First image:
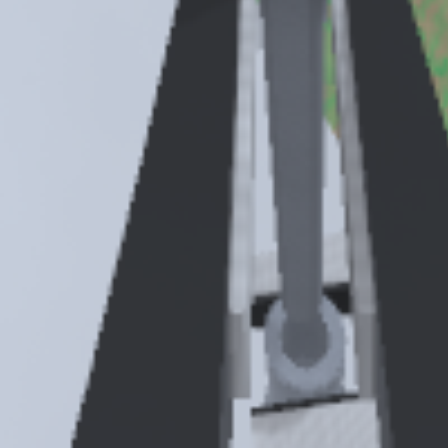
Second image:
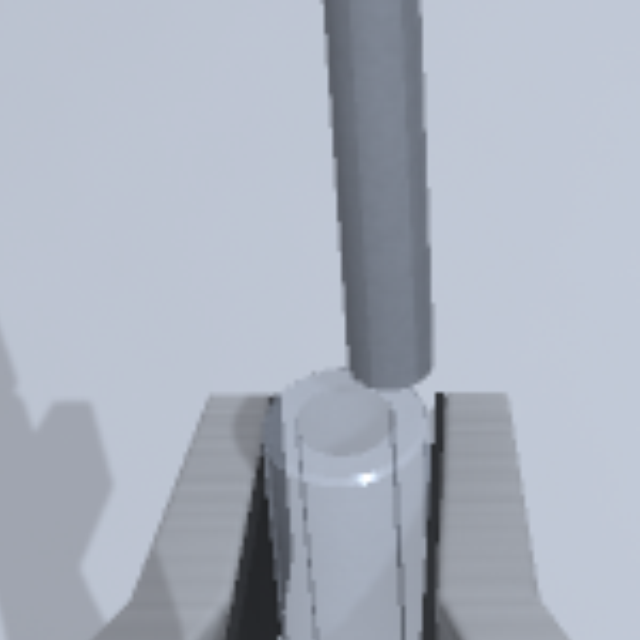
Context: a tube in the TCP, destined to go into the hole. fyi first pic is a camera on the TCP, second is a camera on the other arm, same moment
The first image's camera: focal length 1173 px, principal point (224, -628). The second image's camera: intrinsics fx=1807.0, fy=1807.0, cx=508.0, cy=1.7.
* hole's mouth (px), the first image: (304, 337)
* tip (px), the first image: (301, 297)
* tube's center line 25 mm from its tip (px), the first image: (299, 244)
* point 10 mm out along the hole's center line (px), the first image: (304, 319)
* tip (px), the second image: (391, 361)
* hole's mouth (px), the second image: (345, 420)
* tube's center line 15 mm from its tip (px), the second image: (381, 181)
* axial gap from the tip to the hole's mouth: 5.4 mm
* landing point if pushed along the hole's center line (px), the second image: (394, 420)
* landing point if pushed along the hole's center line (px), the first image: (301, 307)
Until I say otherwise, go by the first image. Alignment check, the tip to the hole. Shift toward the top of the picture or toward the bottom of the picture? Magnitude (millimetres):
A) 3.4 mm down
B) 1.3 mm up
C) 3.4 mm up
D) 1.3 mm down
A
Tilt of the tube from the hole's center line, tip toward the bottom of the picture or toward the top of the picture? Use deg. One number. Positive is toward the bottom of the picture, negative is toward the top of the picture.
0
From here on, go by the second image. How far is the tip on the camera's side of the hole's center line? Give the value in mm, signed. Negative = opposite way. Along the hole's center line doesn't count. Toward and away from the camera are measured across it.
0.4
